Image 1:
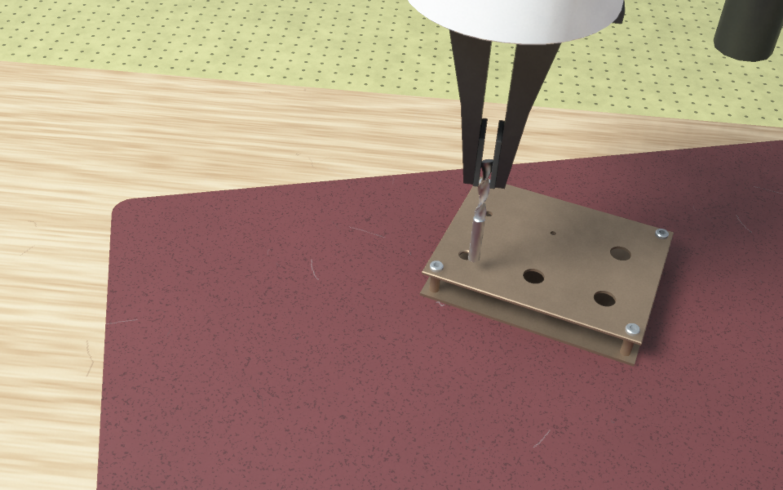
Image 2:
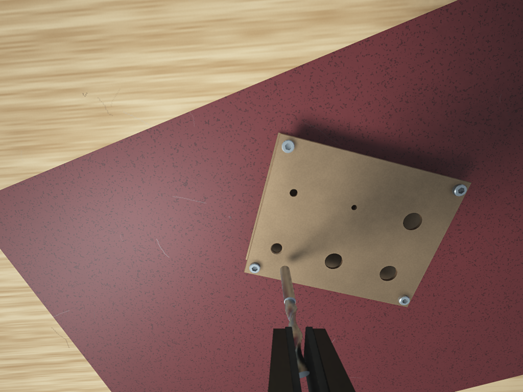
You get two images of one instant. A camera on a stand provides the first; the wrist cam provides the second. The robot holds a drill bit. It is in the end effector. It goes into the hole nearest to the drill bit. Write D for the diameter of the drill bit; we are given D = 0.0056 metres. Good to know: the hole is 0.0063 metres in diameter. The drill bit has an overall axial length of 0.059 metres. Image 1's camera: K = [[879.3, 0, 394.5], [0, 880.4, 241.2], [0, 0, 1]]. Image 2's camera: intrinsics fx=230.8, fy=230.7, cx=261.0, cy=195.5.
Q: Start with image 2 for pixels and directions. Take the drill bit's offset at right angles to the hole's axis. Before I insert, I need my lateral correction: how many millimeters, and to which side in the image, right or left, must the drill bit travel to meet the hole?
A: 2.6 mm, left
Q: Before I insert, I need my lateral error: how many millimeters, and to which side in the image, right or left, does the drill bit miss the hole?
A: 2.6 mm, right
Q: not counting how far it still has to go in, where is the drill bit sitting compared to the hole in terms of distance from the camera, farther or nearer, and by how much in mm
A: farther, 10.1 mm
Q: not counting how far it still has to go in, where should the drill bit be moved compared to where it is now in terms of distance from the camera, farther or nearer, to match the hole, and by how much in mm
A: nearer, 10.1 mm
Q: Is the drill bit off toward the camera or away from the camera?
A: away from the camera
